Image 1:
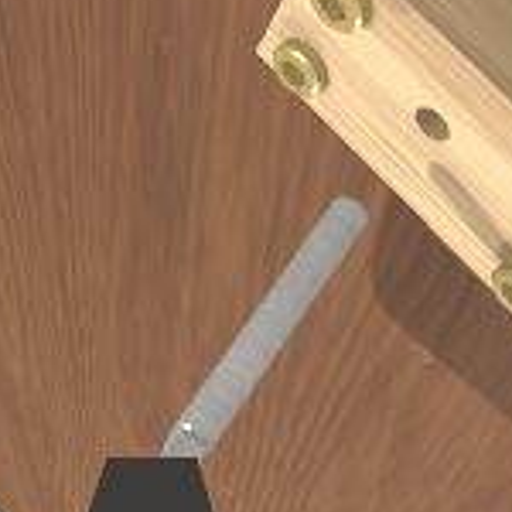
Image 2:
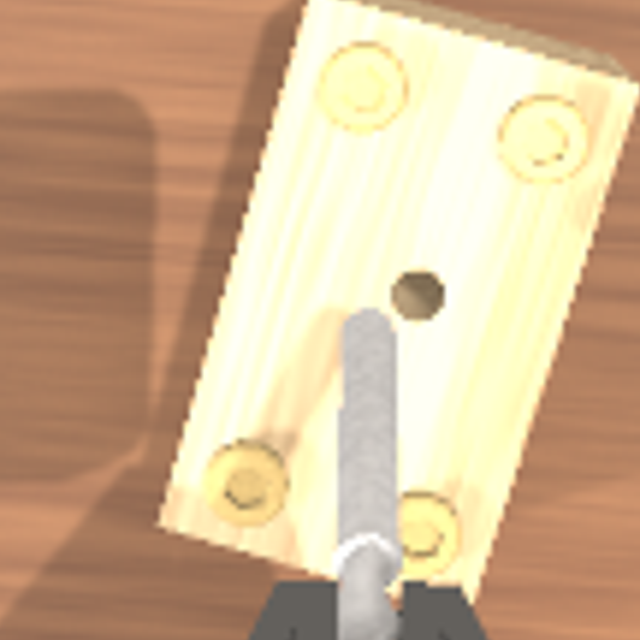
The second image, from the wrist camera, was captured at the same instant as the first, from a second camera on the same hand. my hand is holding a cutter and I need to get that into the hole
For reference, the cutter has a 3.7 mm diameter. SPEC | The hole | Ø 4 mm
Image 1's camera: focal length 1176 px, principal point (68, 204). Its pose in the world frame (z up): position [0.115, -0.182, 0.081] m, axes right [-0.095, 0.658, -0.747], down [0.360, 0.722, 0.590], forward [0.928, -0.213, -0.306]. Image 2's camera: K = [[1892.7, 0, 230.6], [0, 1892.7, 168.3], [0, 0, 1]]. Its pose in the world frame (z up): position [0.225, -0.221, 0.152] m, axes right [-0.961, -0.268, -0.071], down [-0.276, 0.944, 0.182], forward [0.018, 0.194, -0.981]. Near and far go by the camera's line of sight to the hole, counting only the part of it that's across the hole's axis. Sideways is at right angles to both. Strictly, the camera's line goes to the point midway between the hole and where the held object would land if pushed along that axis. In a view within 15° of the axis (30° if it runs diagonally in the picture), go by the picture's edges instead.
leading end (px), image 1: (353, 208)
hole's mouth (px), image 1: (432, 124)
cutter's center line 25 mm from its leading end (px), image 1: (209, 413)
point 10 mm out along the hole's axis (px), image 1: (361, 186)
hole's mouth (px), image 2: (418, 295)
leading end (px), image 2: (368, 329)
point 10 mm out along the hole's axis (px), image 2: (421, 332)
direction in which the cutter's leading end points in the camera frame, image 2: [0.07, -0.39, 0.92]
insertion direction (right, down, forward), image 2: [0.07, -0.18, 0.98]
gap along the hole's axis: 10 mm
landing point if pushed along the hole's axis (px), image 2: (368, 292)
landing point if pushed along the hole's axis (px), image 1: (424, 145)
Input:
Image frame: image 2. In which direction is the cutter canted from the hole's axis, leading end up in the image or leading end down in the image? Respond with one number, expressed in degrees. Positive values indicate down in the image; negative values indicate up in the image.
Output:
-12
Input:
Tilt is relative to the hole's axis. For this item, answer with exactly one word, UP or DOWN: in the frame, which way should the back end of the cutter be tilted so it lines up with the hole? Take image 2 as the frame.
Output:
UP
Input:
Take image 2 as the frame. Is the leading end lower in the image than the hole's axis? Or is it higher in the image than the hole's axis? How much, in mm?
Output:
0 mm
